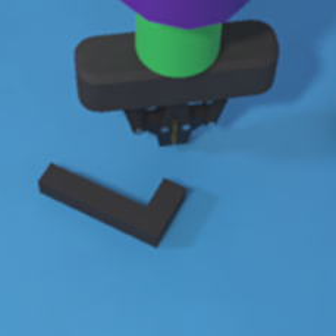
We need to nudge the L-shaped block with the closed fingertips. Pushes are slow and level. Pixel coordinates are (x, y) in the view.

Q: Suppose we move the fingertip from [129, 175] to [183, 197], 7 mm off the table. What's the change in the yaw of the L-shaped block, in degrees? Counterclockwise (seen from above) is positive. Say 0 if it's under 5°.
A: -26

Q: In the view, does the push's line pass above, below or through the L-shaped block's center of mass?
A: Above it

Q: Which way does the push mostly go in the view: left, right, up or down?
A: right
